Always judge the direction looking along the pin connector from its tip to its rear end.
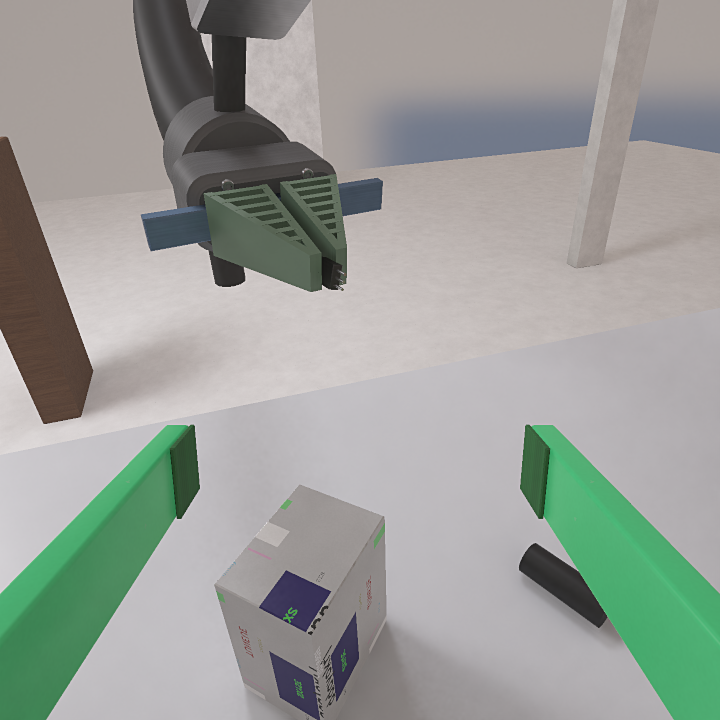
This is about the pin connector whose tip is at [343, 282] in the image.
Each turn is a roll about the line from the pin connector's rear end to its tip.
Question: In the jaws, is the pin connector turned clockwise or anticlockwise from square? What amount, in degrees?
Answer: 17° clockwise
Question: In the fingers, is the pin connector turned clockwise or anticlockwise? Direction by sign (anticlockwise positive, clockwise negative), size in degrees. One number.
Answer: -17
